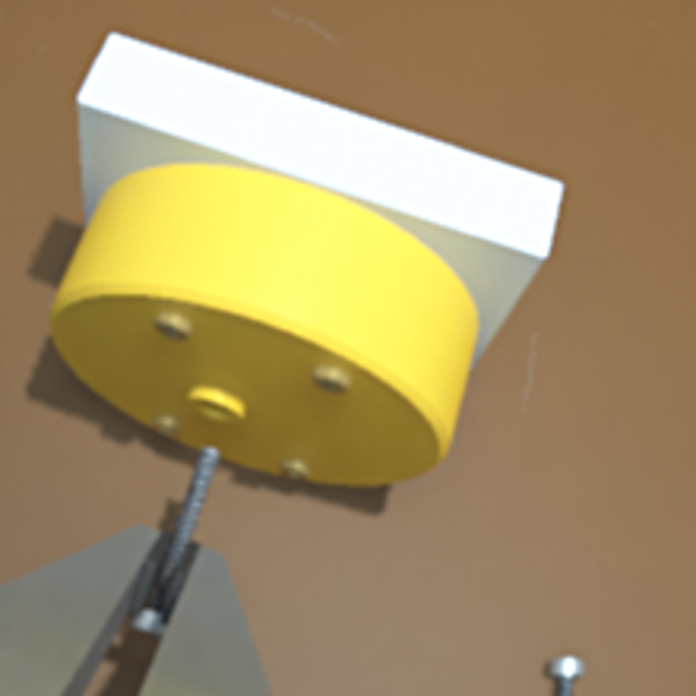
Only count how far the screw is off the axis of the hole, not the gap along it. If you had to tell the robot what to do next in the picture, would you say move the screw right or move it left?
I'd say move it left.

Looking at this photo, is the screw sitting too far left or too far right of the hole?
It's sitting too far right.

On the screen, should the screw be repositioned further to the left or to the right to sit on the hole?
It should be repositioned further to the left.
